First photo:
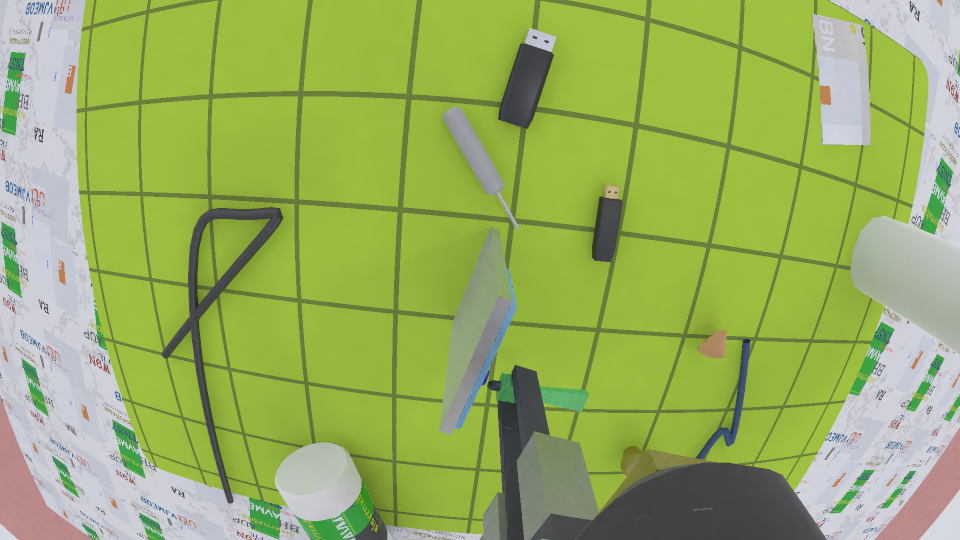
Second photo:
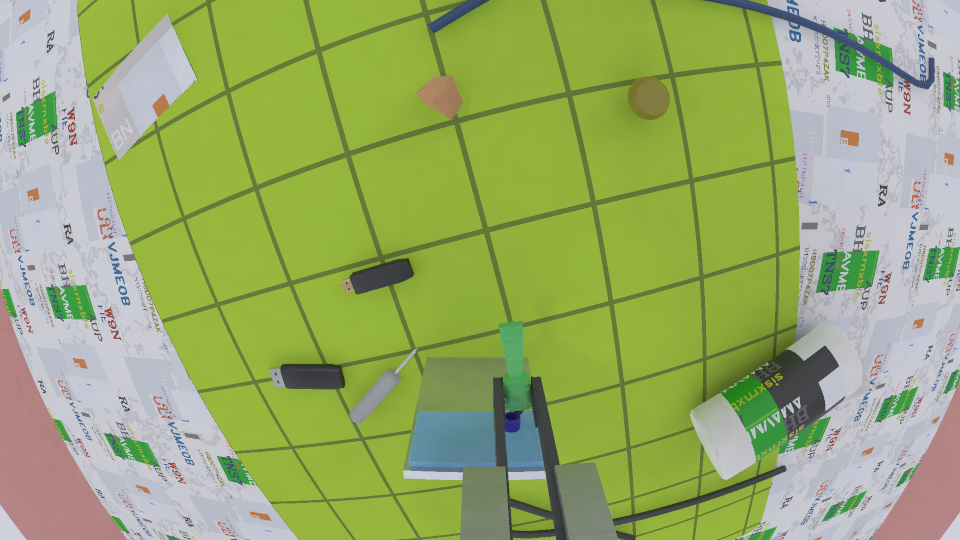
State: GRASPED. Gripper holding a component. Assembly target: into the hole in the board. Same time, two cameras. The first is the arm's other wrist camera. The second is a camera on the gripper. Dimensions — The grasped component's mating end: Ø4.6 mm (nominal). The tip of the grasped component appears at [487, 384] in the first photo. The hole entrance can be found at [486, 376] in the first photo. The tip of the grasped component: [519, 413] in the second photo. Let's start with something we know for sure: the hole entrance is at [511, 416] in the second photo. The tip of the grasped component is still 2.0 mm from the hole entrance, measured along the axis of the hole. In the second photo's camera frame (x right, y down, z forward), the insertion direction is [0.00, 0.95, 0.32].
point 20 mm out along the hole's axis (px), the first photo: [529, 389]
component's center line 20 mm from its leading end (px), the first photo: [532, 392]
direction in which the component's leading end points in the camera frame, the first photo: [-0.97, -0.23, -0.09]
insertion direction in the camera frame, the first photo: [-0.93, -0.34, -0.12]
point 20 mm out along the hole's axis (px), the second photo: [513, 380]
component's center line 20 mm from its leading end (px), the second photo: [515, 376]
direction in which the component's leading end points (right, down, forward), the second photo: [0.12, 0.94, 0.31]
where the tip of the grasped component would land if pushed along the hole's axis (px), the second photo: [519, 416]
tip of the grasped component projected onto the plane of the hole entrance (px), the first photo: [483, 382]
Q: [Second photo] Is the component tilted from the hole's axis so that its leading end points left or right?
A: right
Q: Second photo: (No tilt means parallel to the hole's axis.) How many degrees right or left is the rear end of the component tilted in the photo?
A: 7° left.
